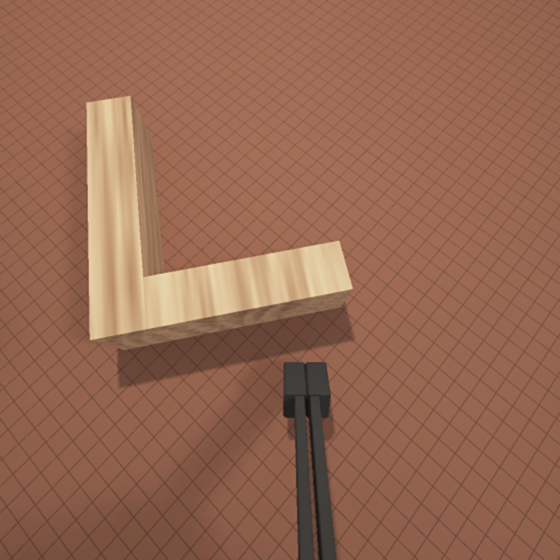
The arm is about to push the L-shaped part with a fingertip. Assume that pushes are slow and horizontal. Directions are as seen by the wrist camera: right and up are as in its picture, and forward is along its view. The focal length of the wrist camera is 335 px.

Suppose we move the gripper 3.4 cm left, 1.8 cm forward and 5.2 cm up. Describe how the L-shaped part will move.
It slides, and turns counterclockwise by about 10° (seen from above).
